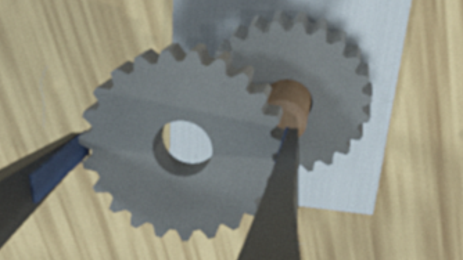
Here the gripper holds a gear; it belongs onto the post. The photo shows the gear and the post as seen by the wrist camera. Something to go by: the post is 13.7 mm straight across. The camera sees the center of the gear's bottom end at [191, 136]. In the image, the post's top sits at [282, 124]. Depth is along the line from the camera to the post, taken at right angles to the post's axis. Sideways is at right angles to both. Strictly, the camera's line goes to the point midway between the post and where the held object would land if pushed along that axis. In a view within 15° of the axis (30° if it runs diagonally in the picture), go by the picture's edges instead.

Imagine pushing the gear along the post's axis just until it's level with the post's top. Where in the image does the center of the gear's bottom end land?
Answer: [200, 118]
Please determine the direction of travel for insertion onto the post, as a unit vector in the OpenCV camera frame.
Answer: [-0.01, -0.44, 0.90]
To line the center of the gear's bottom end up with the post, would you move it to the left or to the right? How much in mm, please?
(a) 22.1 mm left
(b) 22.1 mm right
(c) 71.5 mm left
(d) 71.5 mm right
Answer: b
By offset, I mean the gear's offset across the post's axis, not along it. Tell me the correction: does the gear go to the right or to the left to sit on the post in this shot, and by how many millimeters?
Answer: To the right, 22.1 millimeters
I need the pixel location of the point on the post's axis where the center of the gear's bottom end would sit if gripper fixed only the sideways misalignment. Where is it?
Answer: [277, 143]
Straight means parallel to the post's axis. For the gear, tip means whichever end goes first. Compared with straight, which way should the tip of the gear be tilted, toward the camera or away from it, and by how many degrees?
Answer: Toward the camera, 11°
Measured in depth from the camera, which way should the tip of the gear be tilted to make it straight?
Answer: Toward the camera
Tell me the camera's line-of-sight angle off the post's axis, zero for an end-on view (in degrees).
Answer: 29 degrees
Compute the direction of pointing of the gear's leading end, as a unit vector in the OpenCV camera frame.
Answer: [-0.04, -0.26, 0.96]
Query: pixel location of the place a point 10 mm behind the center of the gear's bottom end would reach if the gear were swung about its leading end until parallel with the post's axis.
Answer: [181, 155]
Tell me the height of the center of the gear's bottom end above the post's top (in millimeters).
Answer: 11.1 mm
